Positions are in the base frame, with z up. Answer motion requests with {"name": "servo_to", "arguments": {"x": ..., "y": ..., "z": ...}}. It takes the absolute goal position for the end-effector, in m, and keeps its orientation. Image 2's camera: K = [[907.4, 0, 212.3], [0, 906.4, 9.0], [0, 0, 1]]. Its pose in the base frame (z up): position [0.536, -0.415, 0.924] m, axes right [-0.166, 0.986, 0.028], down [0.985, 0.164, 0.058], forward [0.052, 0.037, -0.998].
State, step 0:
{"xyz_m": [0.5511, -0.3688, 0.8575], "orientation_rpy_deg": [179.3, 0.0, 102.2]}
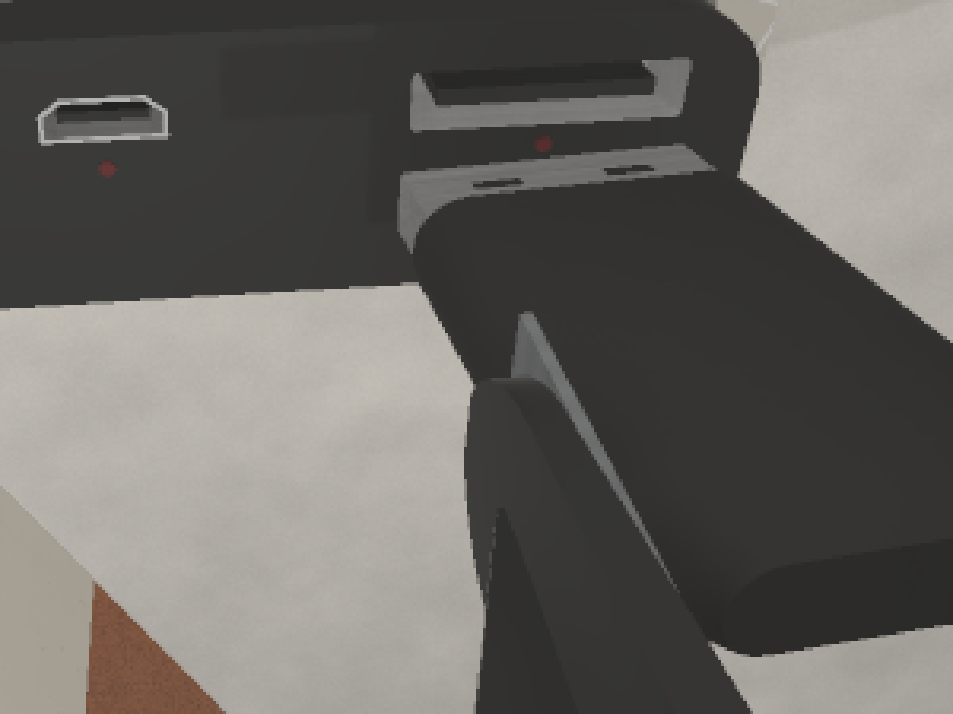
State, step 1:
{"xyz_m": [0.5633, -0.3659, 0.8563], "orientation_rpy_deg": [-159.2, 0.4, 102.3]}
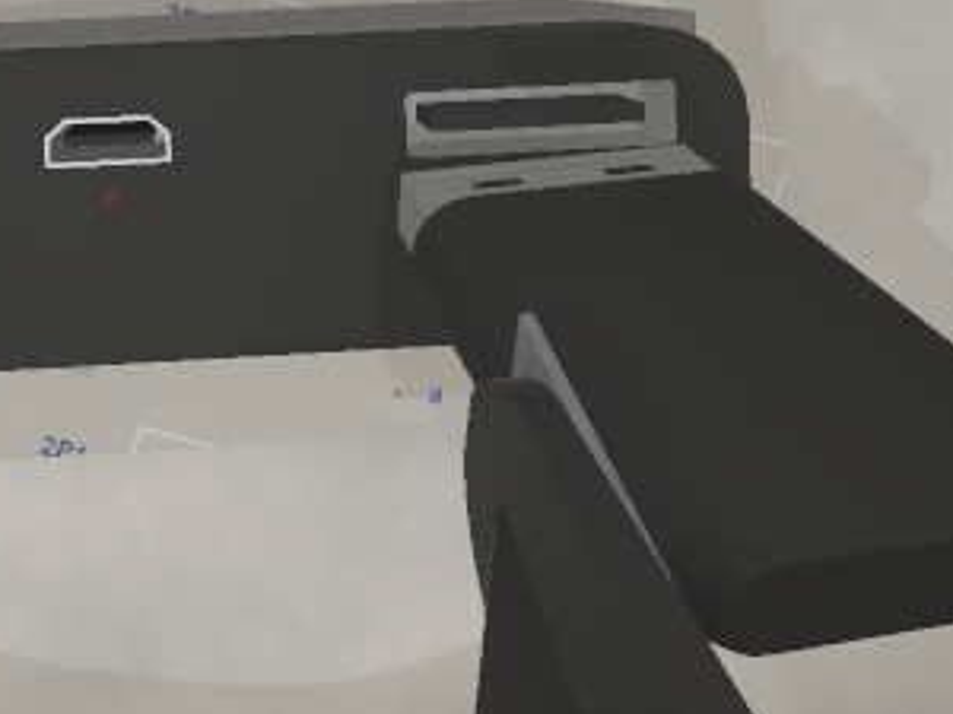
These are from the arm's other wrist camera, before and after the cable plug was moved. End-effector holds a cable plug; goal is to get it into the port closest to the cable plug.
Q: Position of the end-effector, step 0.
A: [0.5511, -0.3688, 0.8575]
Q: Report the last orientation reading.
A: [-159.2, 0.4, 102.3]
